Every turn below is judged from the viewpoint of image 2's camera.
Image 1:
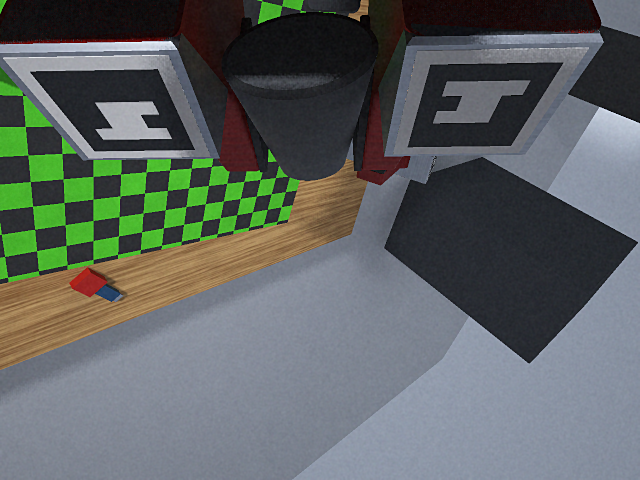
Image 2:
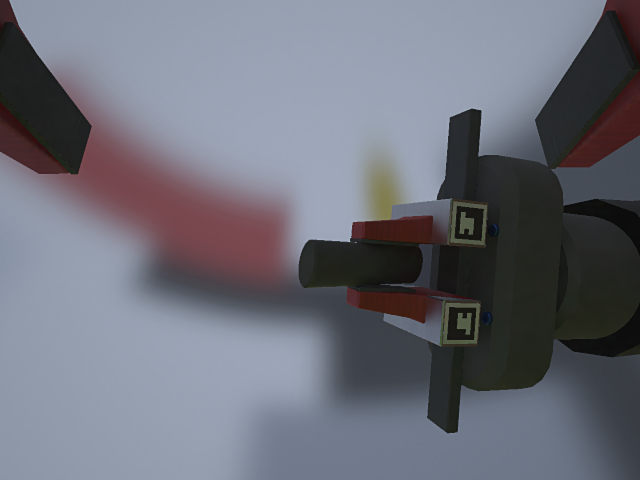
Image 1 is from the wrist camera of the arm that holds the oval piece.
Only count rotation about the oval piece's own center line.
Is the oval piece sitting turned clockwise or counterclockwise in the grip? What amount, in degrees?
clockwise, 7.9°
